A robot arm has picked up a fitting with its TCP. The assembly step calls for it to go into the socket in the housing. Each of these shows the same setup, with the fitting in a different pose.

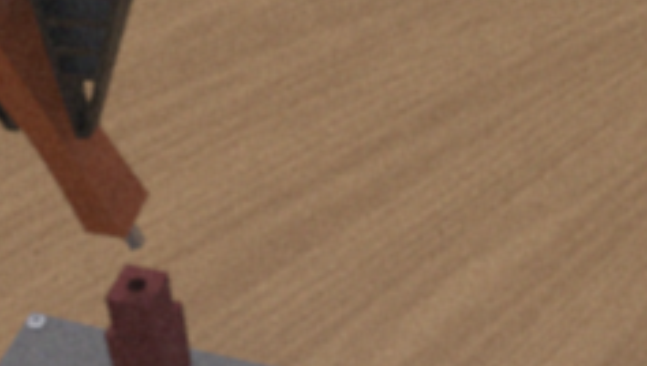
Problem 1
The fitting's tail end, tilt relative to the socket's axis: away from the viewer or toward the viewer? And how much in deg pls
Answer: 7° toward

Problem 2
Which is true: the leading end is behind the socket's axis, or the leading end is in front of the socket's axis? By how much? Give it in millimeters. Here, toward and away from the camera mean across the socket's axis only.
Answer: 2.4 mm in front

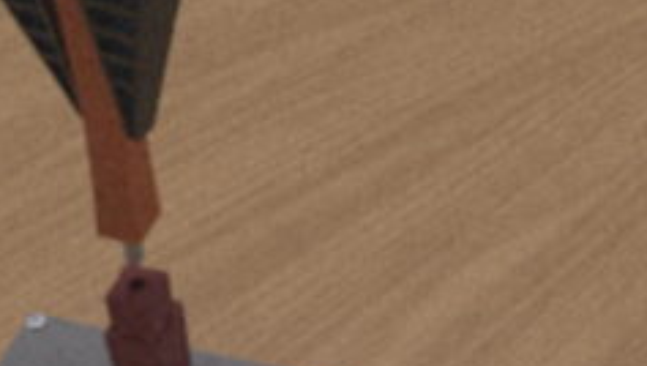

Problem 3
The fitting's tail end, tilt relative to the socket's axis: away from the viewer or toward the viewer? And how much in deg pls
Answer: 0°

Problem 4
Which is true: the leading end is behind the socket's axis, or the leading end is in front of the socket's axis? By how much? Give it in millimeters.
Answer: 1.0 mm behind

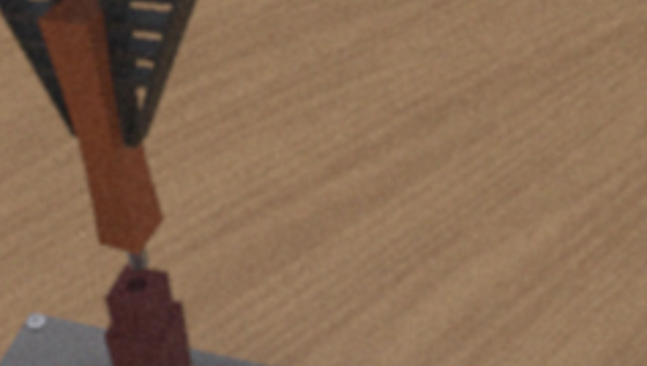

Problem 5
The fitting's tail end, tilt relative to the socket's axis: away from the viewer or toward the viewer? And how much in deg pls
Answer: 2° toward

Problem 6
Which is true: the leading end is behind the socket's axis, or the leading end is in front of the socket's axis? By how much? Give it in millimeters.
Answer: 3.4 mm behind

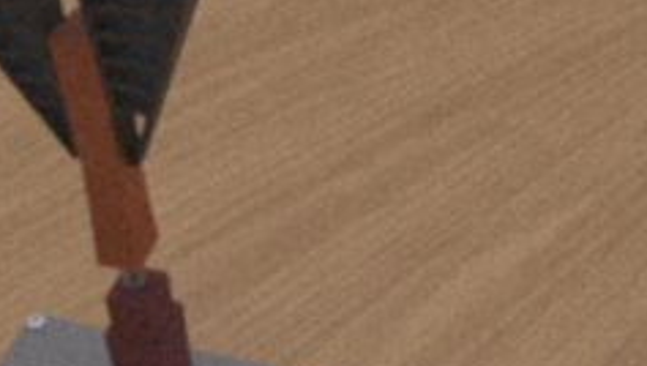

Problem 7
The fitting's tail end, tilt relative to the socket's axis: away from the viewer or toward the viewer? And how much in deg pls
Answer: 0°

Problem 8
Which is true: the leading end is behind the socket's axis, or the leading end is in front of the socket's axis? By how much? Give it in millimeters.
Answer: 0.0 mm

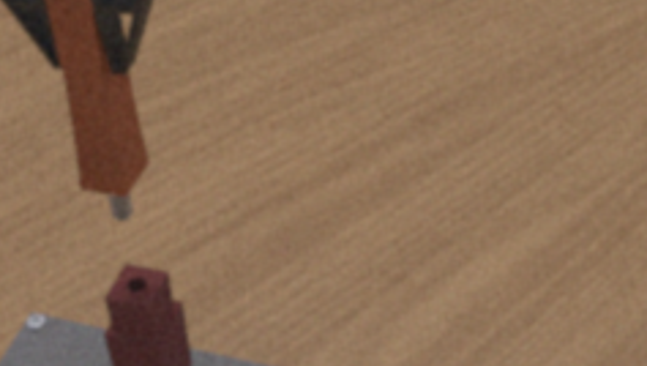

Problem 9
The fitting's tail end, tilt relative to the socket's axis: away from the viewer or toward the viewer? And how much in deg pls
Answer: 0°

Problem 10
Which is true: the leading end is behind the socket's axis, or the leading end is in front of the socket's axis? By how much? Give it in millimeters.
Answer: 0.0 mm

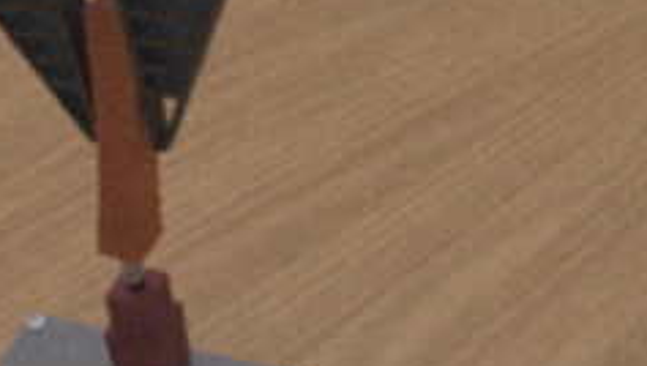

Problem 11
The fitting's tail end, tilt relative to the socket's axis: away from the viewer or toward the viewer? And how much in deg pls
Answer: 0°

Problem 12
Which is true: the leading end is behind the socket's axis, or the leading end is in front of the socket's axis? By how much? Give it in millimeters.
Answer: 4.0 mm in front

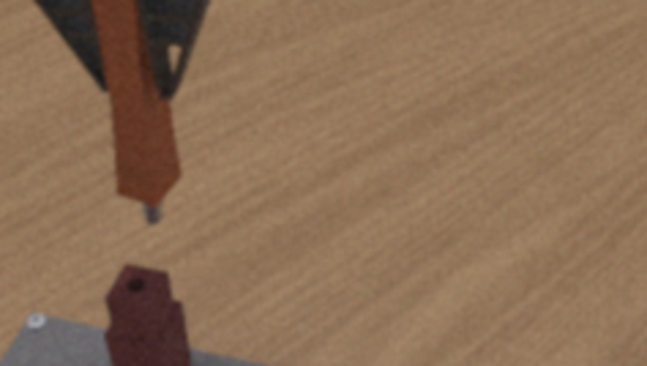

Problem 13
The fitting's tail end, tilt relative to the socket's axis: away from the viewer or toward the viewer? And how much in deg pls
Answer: 3° toward

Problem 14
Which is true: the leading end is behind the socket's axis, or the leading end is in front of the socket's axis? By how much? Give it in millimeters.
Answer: 15.6 mm behind

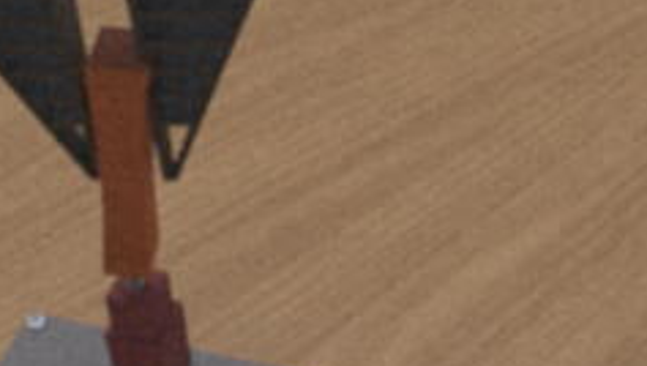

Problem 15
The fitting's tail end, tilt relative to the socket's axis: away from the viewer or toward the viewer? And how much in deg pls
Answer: 10° toward

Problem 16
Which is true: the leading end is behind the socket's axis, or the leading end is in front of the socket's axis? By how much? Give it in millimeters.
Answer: 1.7 mm in front
